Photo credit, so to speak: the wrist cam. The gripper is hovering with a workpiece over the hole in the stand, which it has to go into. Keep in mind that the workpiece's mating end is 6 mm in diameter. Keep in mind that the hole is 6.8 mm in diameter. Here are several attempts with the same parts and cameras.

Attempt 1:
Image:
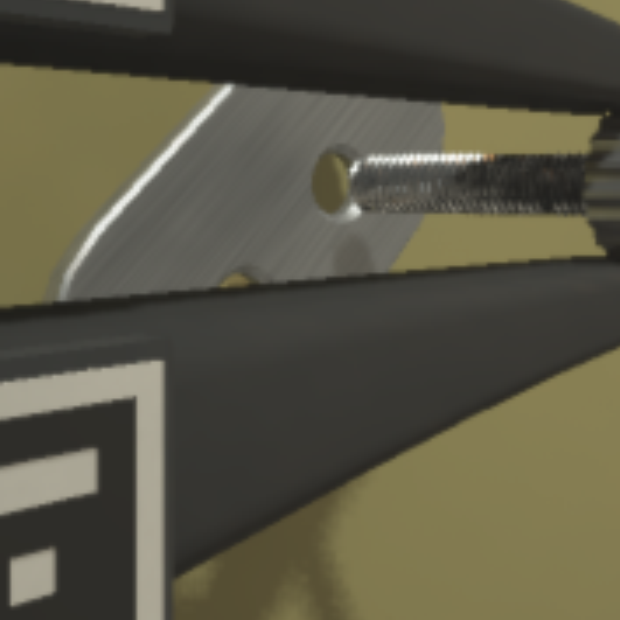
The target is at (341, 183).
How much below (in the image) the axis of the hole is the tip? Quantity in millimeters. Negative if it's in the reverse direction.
0.0
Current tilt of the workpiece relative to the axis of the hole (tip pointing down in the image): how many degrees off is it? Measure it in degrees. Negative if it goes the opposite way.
0
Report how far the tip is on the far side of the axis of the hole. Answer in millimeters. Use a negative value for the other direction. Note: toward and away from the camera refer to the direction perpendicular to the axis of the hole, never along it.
-1.6
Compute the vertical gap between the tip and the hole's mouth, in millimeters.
5.1 mm

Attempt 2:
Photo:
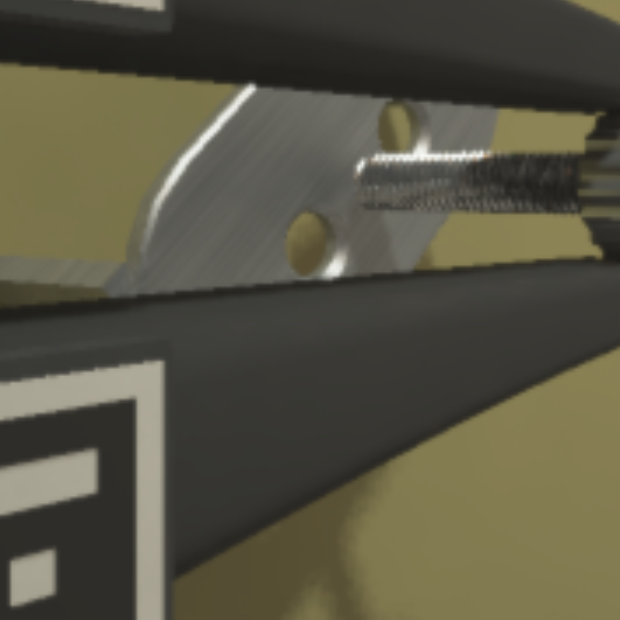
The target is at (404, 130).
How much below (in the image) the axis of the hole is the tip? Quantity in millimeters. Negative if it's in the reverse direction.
5.5
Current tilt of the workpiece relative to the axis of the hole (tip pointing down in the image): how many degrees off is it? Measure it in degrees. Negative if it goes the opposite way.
0
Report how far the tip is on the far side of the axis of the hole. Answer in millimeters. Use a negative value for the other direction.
-7.9
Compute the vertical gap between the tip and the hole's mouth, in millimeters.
2.7 mm

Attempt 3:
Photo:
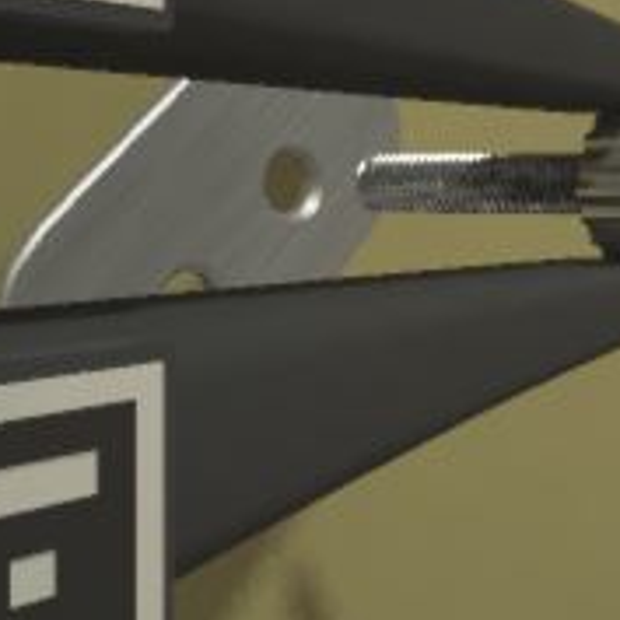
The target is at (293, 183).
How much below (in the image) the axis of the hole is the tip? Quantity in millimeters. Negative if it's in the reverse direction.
0.0
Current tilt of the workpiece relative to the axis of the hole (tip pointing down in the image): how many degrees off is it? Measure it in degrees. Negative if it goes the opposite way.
0
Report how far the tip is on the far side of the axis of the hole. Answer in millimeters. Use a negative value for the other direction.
0.0
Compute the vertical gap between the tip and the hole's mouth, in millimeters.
11.9 mm

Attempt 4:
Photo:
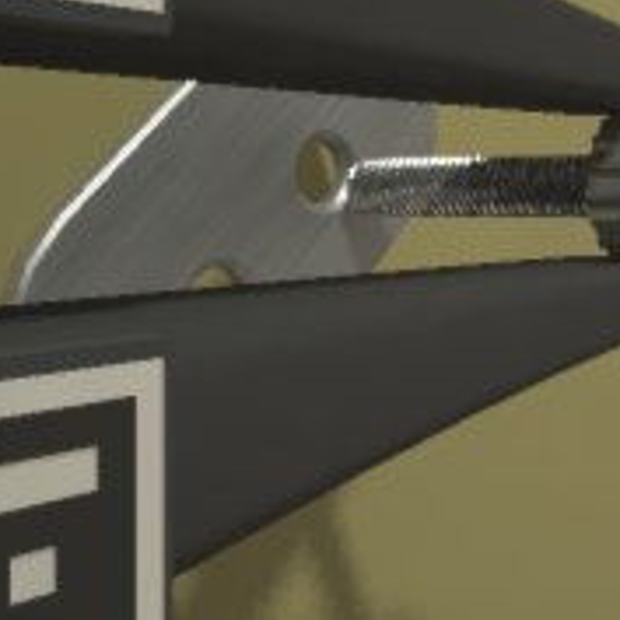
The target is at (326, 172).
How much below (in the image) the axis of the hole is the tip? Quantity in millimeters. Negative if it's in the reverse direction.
1.6
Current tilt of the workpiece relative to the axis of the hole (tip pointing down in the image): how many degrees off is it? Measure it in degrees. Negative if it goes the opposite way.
0
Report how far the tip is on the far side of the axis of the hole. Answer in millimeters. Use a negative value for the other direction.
3.9
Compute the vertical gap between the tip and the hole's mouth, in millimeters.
1.3 mm

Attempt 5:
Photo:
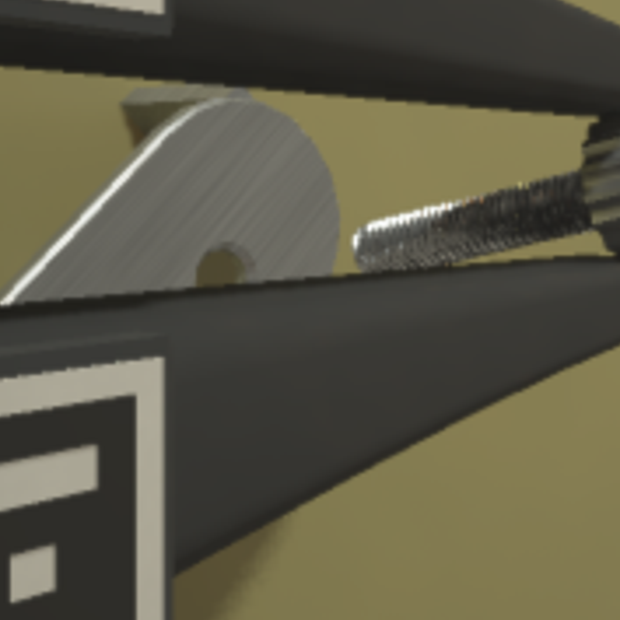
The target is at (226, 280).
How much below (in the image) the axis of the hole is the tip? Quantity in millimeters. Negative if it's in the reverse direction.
-3.7
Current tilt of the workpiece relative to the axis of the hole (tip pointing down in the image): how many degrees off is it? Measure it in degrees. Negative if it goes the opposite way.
12
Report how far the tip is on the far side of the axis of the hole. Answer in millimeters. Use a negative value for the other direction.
1.3
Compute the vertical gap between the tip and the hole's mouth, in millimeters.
20.1 mm

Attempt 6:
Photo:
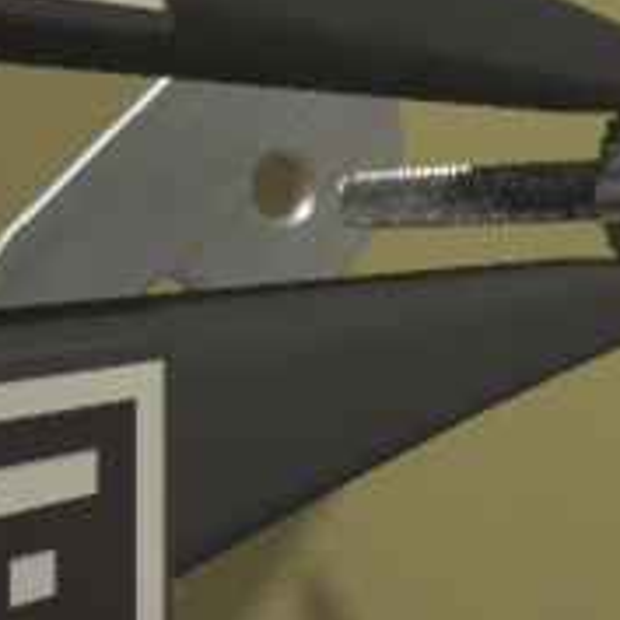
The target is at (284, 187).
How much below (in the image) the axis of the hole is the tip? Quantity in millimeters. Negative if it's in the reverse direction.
1.5
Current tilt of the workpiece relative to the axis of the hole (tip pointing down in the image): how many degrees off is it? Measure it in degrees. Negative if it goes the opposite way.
1
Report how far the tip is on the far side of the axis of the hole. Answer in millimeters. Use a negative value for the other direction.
0.9
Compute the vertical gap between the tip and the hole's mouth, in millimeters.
9.6 mm
